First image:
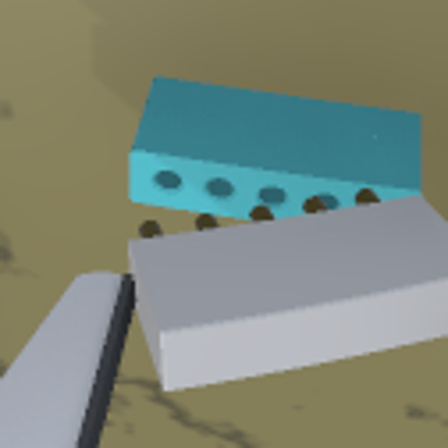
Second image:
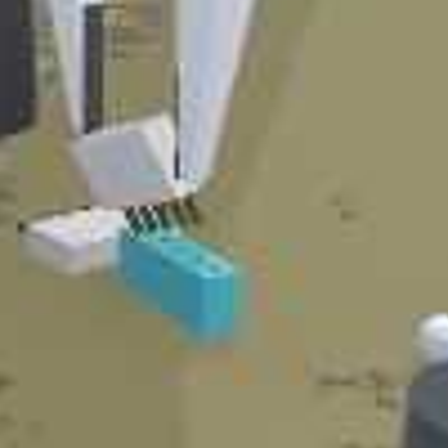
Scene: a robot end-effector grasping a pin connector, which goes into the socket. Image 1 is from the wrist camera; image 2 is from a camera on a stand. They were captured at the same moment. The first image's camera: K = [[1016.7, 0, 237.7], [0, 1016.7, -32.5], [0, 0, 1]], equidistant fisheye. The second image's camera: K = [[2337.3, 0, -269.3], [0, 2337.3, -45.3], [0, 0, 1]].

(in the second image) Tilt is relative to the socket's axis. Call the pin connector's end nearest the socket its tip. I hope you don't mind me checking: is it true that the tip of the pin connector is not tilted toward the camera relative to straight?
No
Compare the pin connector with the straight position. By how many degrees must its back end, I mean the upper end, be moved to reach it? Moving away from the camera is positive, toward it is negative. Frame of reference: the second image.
-8°
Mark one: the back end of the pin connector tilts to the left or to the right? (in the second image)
left
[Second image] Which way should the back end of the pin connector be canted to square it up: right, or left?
It should be canted right.
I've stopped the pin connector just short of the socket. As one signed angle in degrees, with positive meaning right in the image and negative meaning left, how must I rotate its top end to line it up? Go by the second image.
29°
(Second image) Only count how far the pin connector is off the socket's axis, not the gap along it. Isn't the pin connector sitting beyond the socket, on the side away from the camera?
No
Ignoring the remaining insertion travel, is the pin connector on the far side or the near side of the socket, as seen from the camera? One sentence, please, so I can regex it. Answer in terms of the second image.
It is on the near side.
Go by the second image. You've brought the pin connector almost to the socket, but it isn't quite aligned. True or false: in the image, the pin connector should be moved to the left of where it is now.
False
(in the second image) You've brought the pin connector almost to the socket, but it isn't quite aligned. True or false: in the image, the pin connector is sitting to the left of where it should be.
True
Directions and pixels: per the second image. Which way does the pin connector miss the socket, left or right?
left
